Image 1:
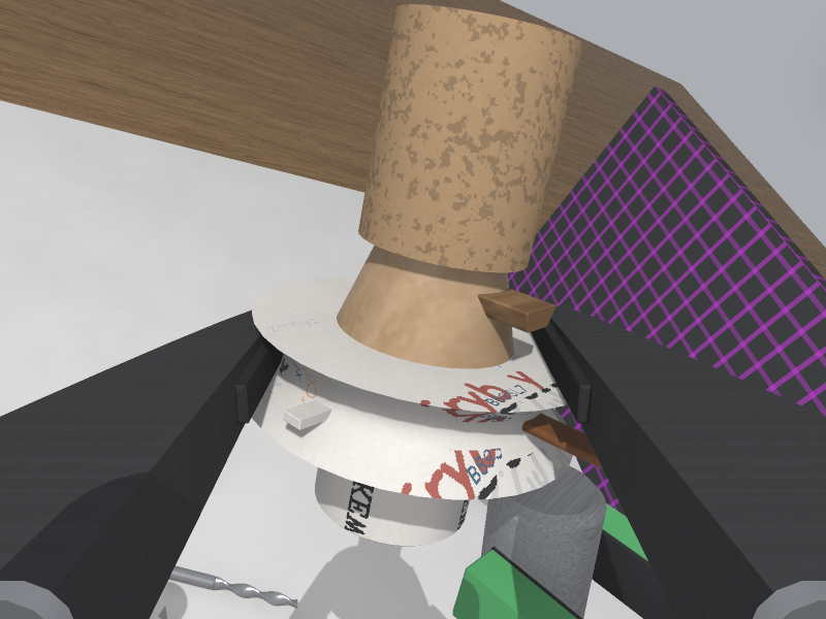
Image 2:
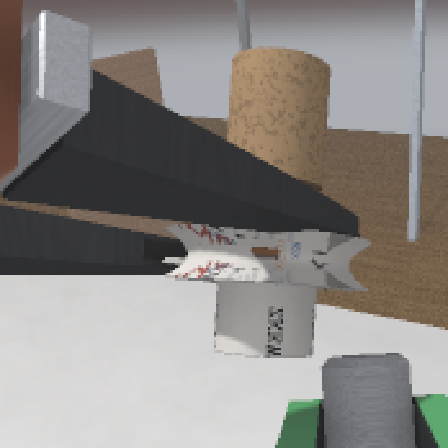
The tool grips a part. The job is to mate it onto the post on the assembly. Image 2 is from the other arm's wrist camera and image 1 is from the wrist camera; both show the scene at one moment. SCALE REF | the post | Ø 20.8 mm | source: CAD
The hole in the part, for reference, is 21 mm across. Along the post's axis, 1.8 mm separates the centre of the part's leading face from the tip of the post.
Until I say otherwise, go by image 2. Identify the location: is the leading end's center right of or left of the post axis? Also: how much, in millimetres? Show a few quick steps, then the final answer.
Leading end at (263, 352), post at (364, 355)
Gap along the axis ≈ 1.8 mm
Pushed straight on, it lands at (263, 359)
Its miss has a component of 101.0 px left
Scale that way ≈ 4.07 px/mm
Offset = 101.0 / 4.07 = 24.8 mm
So: Left, 24.8 mm
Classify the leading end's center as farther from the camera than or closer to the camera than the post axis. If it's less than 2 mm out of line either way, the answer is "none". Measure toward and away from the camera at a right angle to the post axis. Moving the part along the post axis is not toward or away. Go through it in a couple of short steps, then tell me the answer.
Image 2: leading end at (263, 352), post at (364, 355)
Image 1: leading end at (390, 497), post at (549, 485)
Let g be the gap along the axis, d the offset away from image 2's camera, and s the offset to the right in image 2
s ≈ -24.8 mm
In image 2 it looks 2.3 mm out along the axis: 1.0 g + 0.04 d = 2.3
In image 1 it looks -24.8 mm across the axis (right is positive): -0.91 d + 0.41 s = -24.8
Solving: g = 1.7 mm, d = 16.1 mm
So: Farther
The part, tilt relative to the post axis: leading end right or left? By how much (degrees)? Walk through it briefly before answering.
Leading end at (263, 352)
50 mm back along its center line: (275, 158)
If it were straight, that would be at (252, 160)
The difference has a component of 23.8 px right
At about 3.88 px/mm, that's 23.8 / 3.88 = 6.1 mm
Its back end leans asin(6.1 / 50) = 7° that way, so its leading end points left
So: Left, 7 deg
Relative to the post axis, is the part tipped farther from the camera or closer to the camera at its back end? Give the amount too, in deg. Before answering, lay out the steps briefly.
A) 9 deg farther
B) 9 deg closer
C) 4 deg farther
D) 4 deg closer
If it were straight, the part would be seen about 89° from end-on
It's seen about 85° from end-on
Its back end leans 89 - 85 = 4° closer to the camera, so its leading end points farther from the camera
So: D
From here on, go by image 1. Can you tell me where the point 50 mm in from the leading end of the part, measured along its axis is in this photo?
(452, 200)
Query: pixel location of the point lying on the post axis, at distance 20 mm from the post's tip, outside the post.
(565, 386)
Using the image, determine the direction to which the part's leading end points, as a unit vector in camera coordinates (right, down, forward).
[-0.19, 0.94, 0.30]
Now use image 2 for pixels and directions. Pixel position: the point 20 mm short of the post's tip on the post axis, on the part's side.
(359, 270)
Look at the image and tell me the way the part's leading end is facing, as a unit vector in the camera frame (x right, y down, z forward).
[-0.07, 1.00, 0.01]
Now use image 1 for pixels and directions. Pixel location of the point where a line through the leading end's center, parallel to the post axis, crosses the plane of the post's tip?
(390, 505)
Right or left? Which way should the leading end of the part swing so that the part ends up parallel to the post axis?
Right
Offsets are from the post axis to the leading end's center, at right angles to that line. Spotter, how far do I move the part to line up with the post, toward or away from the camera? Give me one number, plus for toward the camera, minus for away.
-12.7 mm
